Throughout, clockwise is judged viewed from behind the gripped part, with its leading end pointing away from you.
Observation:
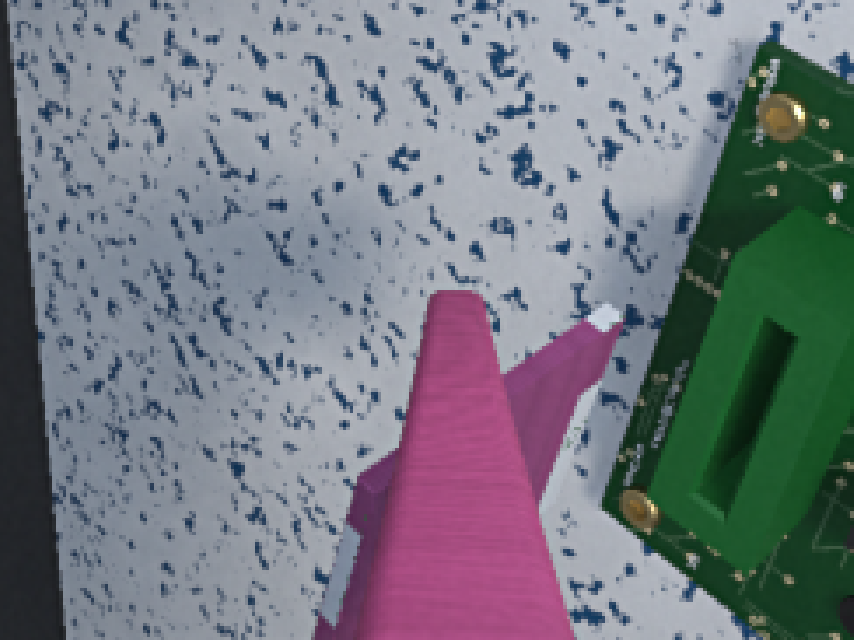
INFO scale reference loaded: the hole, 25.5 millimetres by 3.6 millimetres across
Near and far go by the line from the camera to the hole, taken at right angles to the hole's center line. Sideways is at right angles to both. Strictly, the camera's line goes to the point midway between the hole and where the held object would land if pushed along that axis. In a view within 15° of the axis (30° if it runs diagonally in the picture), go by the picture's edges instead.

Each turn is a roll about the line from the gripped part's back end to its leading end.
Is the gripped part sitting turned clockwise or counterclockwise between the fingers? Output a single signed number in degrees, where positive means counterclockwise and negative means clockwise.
-15

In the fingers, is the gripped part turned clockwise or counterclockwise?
Clockwise
